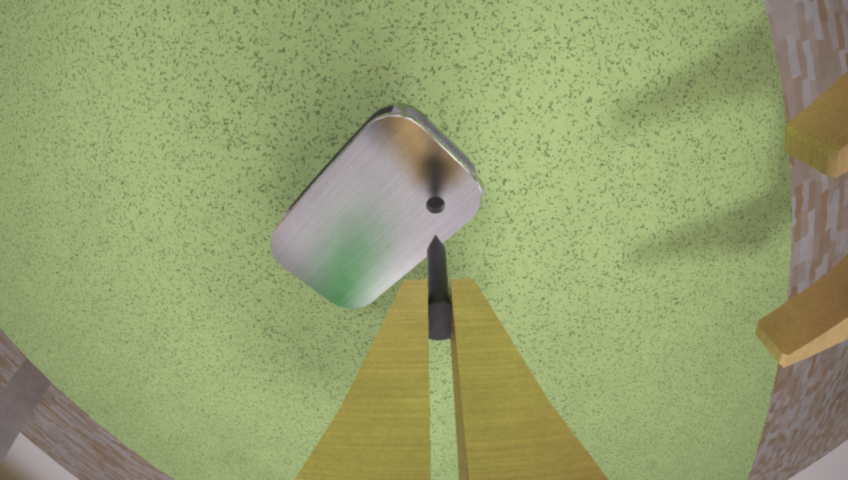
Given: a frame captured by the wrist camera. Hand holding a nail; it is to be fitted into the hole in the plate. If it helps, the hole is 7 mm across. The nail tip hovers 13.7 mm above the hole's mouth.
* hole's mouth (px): (435, 205)
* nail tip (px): (435, 236)
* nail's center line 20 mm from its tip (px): (437, 270)
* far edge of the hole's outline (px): (435, 213)
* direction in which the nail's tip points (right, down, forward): [0.00, -0.52, 0.86]
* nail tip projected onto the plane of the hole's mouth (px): (435, 217)
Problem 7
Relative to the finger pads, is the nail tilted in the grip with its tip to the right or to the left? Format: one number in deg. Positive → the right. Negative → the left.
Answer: 0
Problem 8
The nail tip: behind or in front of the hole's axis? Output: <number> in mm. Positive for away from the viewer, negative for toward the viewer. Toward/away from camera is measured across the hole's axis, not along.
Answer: 4.9
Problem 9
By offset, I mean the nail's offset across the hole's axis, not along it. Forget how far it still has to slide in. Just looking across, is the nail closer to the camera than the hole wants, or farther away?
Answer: farther away
